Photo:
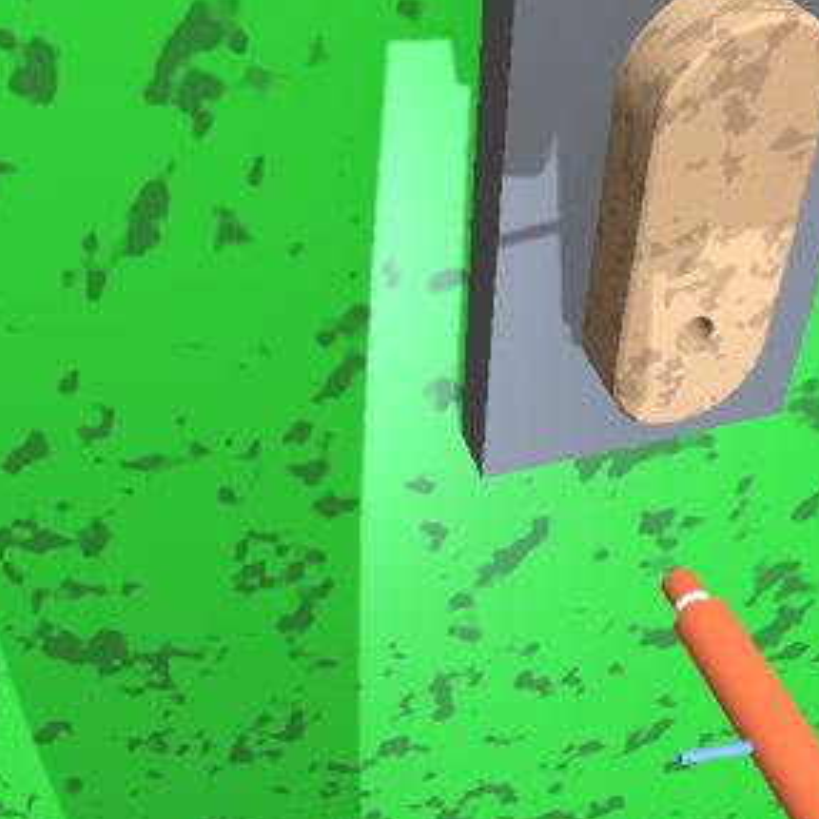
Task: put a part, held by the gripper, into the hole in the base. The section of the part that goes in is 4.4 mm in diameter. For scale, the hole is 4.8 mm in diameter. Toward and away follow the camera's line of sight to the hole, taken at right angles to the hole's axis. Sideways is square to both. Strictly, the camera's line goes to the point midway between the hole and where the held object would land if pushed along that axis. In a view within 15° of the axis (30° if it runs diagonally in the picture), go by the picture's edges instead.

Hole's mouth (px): (693, 334)
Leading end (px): (676, 580)
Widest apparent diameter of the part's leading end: 36 px
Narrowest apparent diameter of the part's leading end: 22 px
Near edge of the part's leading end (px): (669, 571)
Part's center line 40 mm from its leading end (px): (802, 776)
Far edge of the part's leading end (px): (682, 589)
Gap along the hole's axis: 24.0 mm
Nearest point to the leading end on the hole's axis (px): (764, 426)
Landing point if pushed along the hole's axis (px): (621, 485)
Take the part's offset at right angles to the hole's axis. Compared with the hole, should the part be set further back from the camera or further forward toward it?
Further forward
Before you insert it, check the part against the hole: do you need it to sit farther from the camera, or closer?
Closer
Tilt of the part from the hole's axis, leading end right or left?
Left
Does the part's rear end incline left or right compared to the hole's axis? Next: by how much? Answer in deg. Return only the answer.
Right, 2°
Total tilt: 3°
